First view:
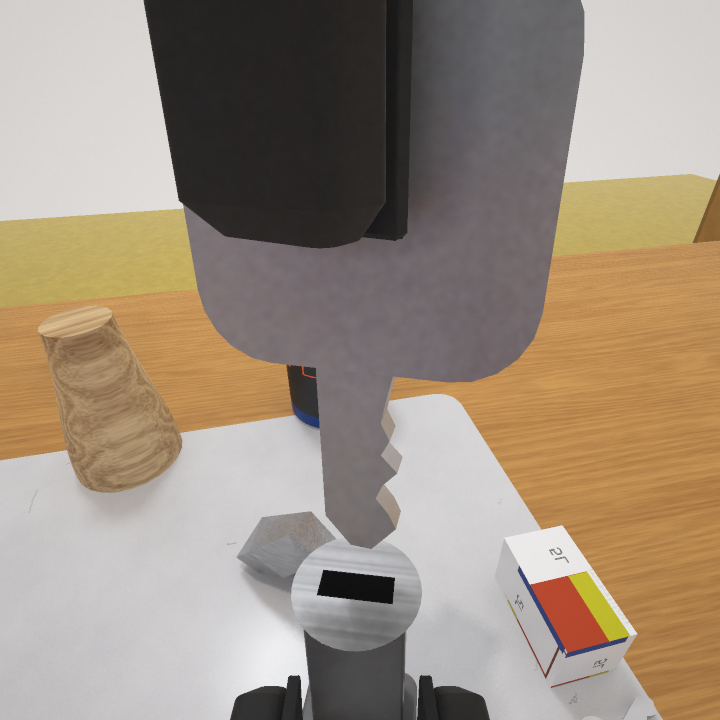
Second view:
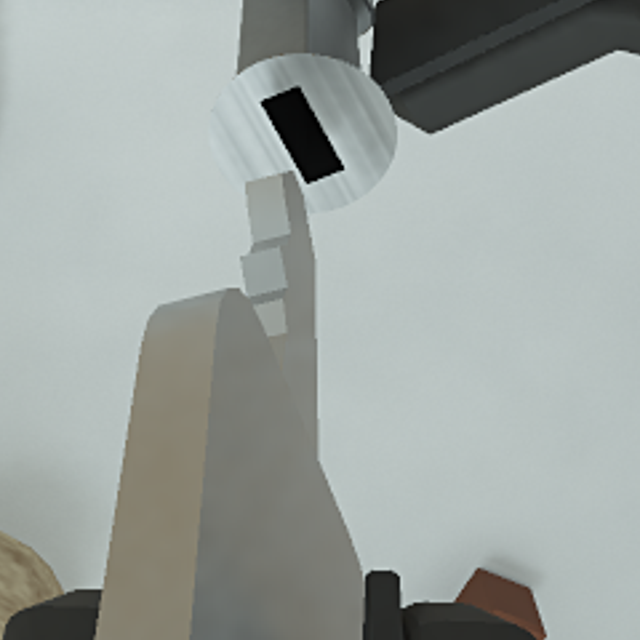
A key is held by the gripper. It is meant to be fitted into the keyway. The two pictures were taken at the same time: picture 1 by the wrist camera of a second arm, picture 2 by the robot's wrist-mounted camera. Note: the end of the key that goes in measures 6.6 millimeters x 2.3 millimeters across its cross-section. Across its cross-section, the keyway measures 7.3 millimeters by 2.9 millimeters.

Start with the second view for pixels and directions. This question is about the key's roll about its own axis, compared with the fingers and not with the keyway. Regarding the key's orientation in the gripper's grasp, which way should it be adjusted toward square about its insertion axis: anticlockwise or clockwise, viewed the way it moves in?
Clockwise

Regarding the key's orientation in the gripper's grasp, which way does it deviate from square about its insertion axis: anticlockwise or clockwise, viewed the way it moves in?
Anticlockwise

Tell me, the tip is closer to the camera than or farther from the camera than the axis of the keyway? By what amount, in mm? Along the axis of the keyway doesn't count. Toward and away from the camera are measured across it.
closer, 0.1 mm

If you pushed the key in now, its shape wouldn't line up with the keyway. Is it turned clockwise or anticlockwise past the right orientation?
It's turned clockwise past it.

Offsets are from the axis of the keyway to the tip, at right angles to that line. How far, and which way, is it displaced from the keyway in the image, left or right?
1.4 mm left
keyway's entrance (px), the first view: [356, 586]
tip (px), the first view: [364, 537]
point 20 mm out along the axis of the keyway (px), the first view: [351, 409]
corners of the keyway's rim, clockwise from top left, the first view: [323, 570], [395, 577], [392, 604], [316, 595]
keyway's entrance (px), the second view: [302, 135]
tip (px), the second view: [281, 187]
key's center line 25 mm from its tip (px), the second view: [272, 578]
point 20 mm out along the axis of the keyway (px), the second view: [303, 382]
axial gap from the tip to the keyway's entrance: 5.3 mm
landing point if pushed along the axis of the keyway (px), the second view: [282, 134]
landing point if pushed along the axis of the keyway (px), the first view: [365, 576]

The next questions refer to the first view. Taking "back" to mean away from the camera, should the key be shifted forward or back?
forward
